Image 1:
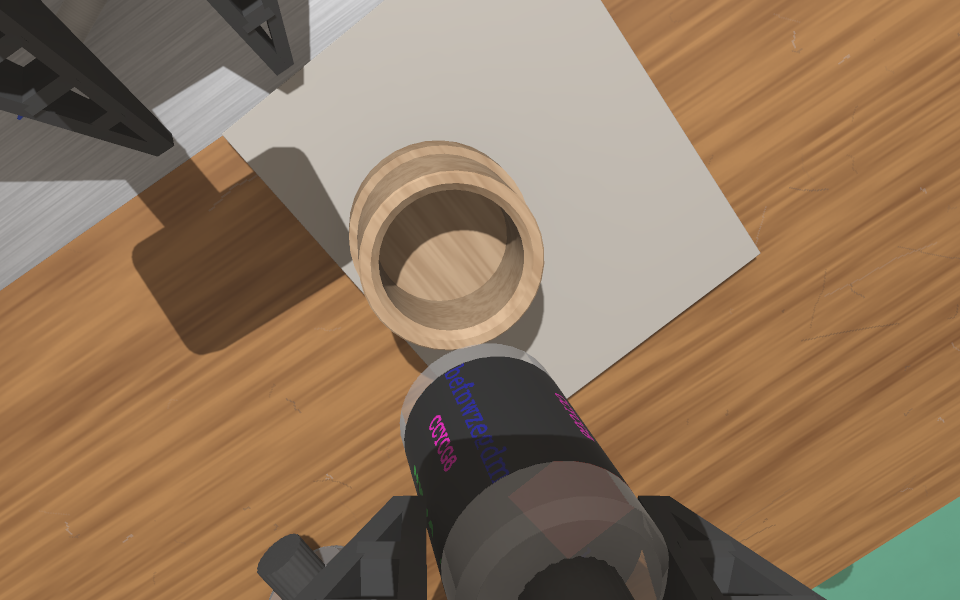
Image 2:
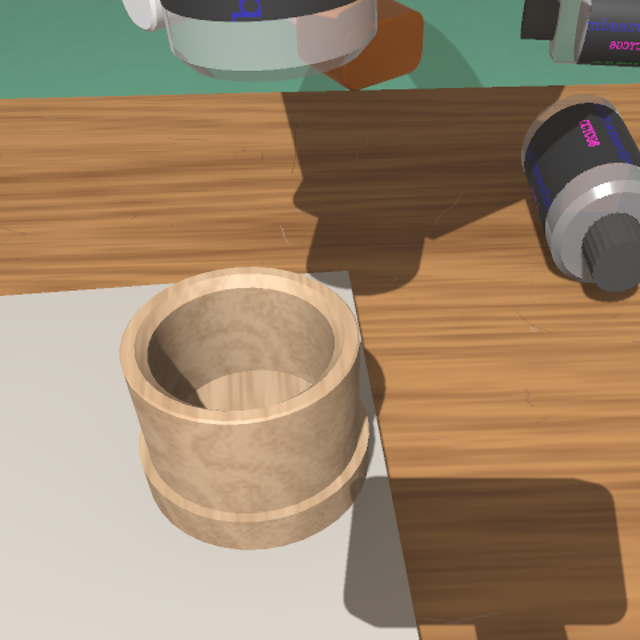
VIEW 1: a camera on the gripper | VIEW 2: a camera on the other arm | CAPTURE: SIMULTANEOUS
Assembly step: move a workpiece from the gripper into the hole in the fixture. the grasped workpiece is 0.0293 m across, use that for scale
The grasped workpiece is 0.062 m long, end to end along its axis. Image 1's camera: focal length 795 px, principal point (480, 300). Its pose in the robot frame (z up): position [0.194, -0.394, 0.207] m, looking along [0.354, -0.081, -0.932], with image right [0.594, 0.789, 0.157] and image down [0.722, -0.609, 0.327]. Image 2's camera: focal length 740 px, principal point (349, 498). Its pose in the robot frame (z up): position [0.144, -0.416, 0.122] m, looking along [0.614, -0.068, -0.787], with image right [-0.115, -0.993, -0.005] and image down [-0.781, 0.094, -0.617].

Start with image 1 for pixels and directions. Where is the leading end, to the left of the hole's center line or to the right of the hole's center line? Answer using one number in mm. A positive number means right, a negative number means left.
-6.0
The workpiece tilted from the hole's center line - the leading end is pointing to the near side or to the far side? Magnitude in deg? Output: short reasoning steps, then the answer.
If it were straight, the workpiece would be seen about 29° from end-on
It's seen about 32° from end-on
Its back end leans 32 - 29 = 3° to the far side, so its leading end points to the near side
Final answer: near side, 3°
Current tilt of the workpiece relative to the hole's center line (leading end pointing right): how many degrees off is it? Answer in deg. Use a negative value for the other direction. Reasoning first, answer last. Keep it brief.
Leading end at (477, 411)
30 mm back along its center line: (524, 509)
If it were straight, that would be at (509, 504)
The difference has a component of 12.9 px right
At about 6.74 px/mm, that's 12.9 / 6.74 = 1.9 mm
Its back end leans asin(1.9 / 30) = 4° that way, so its leading end points left
Final answer: -4
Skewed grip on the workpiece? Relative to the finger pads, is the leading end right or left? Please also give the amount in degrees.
left, 10°
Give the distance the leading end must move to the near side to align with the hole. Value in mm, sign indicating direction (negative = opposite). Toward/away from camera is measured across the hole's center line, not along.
14.8
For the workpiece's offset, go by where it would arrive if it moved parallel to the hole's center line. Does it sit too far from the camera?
Yes.
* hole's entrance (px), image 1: (453, 264)
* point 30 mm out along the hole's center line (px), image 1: (473, 309)
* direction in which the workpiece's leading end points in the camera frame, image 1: [-0.24, -0.36, 0.90]
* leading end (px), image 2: (275, 50)
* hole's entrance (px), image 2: (240, 336)
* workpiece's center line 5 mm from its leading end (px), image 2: (271, 9)
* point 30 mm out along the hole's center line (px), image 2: (215, 172)
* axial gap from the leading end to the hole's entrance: 41.0 mm
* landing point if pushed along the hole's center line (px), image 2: (293, 290)
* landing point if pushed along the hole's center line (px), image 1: (450, 330)
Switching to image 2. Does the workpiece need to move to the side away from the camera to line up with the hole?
No
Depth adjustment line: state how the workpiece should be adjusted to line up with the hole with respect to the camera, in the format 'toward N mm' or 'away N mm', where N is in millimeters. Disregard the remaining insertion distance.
toward 12.0 mm
